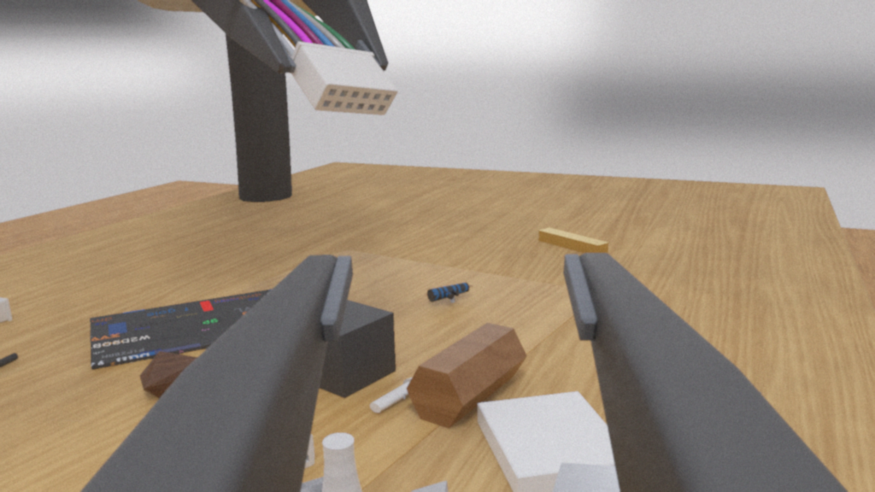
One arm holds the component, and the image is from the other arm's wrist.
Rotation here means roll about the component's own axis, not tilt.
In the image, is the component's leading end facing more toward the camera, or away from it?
toward

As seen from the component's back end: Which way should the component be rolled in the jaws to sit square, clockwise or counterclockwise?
clockwise
